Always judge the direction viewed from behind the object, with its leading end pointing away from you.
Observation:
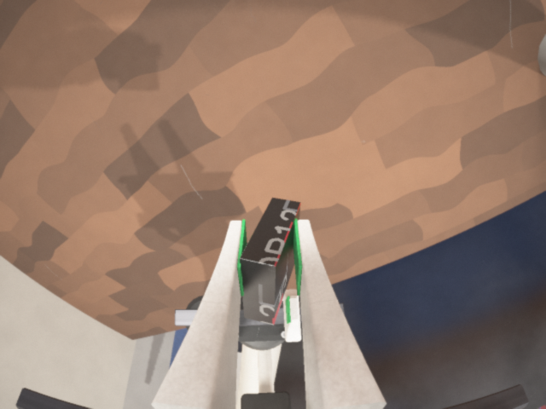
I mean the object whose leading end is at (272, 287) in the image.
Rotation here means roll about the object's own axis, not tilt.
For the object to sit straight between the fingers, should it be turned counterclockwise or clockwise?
Counterclockwise
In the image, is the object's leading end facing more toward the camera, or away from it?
Away
